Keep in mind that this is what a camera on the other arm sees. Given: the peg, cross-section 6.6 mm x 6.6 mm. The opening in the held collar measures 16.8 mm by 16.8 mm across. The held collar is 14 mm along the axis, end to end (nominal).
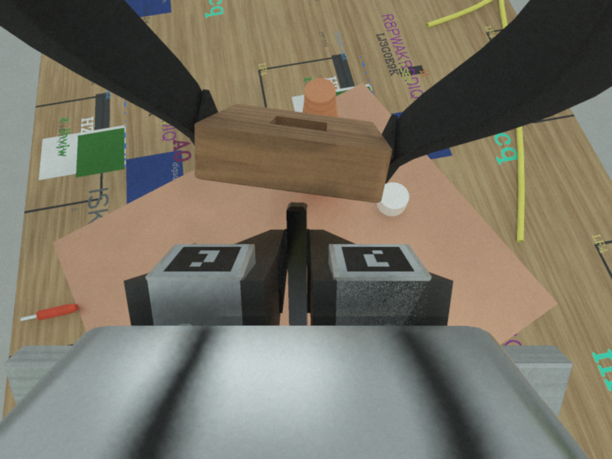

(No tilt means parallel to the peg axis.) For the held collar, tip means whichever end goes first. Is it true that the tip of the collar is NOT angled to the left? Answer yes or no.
no

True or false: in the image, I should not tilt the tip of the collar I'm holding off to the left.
True

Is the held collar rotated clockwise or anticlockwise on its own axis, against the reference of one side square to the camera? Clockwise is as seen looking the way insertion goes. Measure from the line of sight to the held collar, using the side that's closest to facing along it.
clockwise

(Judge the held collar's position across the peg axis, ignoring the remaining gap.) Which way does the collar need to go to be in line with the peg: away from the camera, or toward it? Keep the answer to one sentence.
It needs to go toward the camera.

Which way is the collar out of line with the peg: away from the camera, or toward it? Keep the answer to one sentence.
It is out of line away from the camera.

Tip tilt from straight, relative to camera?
2° away from the camera.

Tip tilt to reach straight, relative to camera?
2° toward the camera.

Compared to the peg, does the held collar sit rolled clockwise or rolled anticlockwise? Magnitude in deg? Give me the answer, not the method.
0 degrees
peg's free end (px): [297, 204]
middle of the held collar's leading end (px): [295, 166]
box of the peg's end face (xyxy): [289, 202, 303, 206]
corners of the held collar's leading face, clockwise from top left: [191, 178], [234, 141], [365, 158], [382, 204]
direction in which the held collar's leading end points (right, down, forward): [-0.12, 0.91, 0.41]
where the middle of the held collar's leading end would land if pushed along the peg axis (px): [295, 202]
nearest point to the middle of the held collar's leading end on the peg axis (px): [296, 168]
